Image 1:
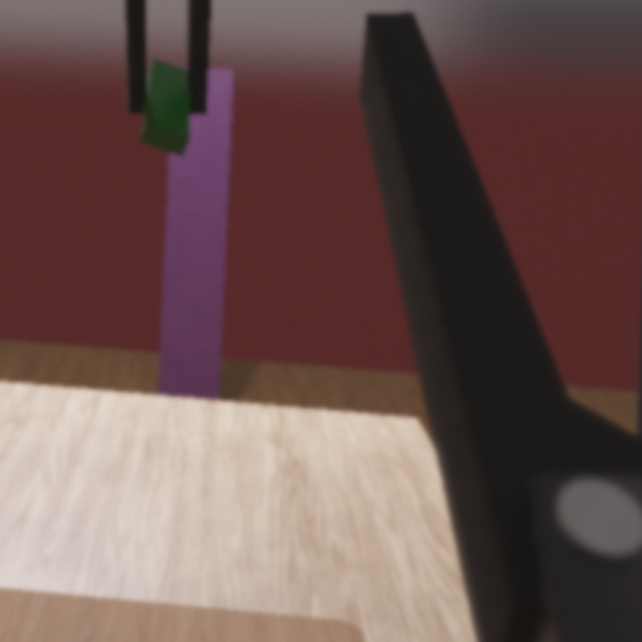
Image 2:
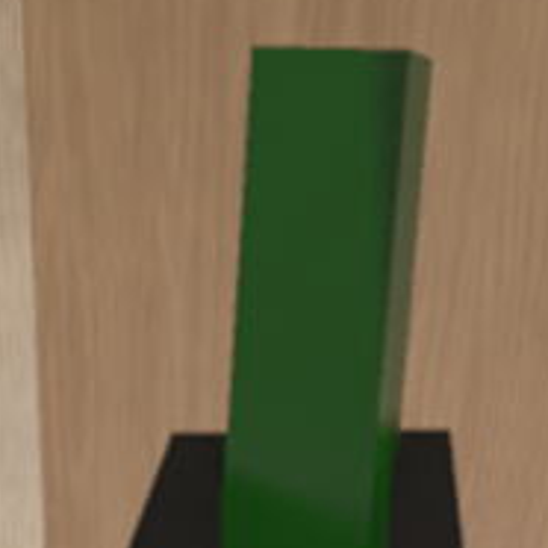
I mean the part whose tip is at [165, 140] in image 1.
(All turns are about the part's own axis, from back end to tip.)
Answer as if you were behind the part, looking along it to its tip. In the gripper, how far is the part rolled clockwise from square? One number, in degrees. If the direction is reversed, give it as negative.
-16

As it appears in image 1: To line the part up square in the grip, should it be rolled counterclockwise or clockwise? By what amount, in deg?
counterclockwise, 16 deg
